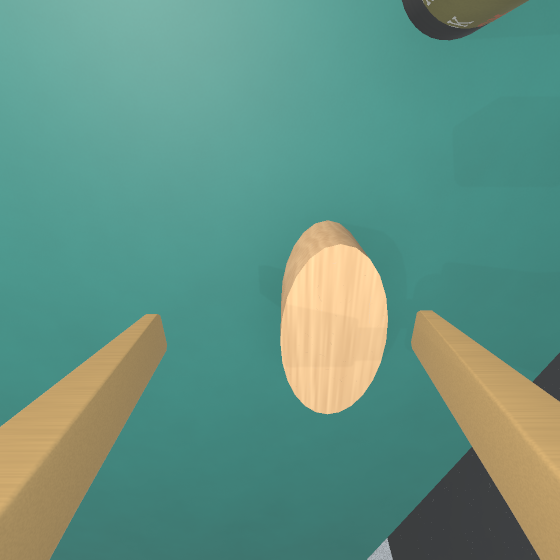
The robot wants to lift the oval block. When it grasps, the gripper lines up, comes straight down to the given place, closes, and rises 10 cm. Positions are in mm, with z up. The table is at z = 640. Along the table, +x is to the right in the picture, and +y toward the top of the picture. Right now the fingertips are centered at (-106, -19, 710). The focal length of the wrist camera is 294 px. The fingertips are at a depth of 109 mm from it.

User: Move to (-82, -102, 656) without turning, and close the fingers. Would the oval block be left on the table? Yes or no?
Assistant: Yes

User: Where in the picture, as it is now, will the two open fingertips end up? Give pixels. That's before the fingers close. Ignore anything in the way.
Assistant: (252, 387) and (393, 386)

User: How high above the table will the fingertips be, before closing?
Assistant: 16 mm

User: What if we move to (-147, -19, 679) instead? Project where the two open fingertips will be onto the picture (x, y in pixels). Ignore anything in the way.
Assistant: (102, 291) and (299, 288)

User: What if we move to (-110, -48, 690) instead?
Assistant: (181, 355) and (377, 353)

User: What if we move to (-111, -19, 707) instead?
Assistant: (153, 326) and (397, 323)

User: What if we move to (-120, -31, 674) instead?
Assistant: (167, 308) and (353, 306)

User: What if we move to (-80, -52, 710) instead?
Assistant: (238, 395) and (462, 394)

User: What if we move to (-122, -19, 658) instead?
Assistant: (171, 274) and (345, 271)

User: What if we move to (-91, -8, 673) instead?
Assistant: (220, 265) and (418, 261)

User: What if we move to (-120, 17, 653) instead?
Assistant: (167, 204) and (354, 200)
